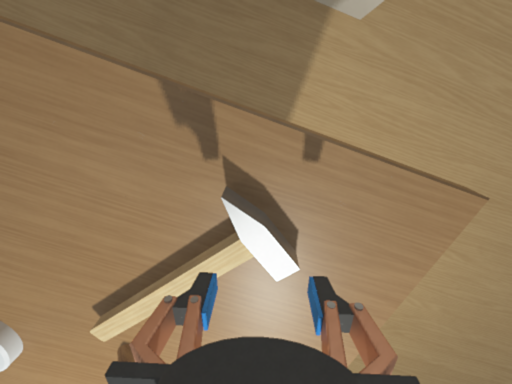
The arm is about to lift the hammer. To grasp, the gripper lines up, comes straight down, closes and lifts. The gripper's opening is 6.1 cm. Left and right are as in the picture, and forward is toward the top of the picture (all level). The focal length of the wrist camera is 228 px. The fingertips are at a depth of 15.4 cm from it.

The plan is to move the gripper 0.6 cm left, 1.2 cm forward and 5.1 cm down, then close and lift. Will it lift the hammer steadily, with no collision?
Yes.

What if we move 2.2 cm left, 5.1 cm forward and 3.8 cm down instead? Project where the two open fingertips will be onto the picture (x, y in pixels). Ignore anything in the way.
[193, 189] and [275, 190]

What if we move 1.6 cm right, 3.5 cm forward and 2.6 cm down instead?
[243, 217] and [328, 219]

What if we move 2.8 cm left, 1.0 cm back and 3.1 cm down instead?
[191, 261] and [265, 264]

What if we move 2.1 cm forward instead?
[215, 255] and [311, 258]

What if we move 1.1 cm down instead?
[220, 269] and [305, 272]

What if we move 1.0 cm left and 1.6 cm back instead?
[204, 297] and [291, 300]

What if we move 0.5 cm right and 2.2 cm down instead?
[229, 259] and [310, 262]

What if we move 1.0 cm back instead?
[218, 292] and [306, 295]
